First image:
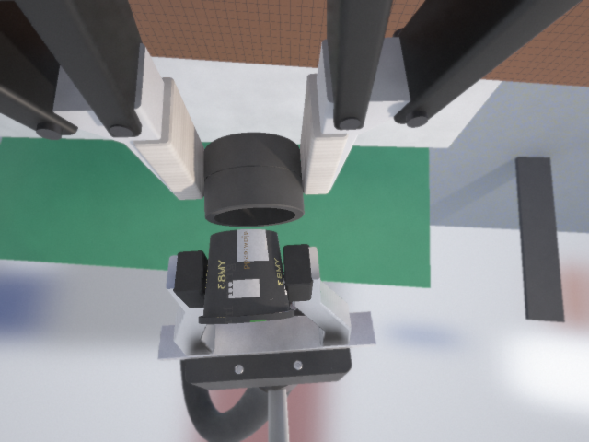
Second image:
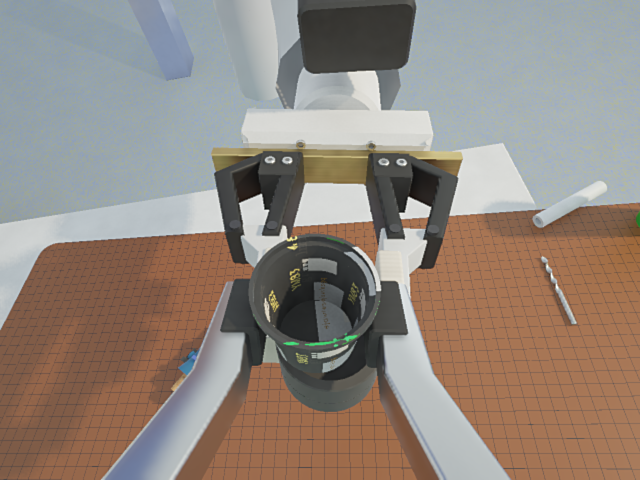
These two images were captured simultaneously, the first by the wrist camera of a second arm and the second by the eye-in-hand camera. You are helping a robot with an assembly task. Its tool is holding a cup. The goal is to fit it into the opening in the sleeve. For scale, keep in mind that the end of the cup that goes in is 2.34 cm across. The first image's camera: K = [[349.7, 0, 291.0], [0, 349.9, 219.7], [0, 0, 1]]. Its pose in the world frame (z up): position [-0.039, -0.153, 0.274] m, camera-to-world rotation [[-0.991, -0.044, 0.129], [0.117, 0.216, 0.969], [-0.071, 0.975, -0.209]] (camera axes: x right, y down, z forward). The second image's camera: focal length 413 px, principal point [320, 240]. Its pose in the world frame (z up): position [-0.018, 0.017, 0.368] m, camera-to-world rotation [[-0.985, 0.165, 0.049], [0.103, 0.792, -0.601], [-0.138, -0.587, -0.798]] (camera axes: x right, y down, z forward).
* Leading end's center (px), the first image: [244, 235]
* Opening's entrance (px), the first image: [255, 217]
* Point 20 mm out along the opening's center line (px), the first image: [257, 275]
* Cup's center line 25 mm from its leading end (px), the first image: [247, 308]
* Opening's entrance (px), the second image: [330, 334]
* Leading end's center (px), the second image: [316, 333]
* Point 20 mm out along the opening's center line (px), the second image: [331, 305]
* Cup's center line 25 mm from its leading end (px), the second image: [314, 293]
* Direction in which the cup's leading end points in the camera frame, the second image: [0.00, 0.59, 0.81]
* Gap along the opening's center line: 5.7 mm
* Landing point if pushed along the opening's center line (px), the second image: [316, 341]
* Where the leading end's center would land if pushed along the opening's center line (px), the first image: [243, 219]
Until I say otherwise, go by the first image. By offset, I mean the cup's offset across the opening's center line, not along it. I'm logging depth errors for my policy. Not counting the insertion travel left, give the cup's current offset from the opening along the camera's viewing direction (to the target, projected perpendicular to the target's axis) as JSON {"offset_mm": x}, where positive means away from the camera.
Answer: {"offset_mm": 2.6}
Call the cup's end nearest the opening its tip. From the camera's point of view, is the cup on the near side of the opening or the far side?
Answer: The far side.
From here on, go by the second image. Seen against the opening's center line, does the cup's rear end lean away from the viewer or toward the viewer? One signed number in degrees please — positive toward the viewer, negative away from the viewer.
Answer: 0.0
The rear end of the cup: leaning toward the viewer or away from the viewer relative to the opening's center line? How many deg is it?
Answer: 0.0 degrees
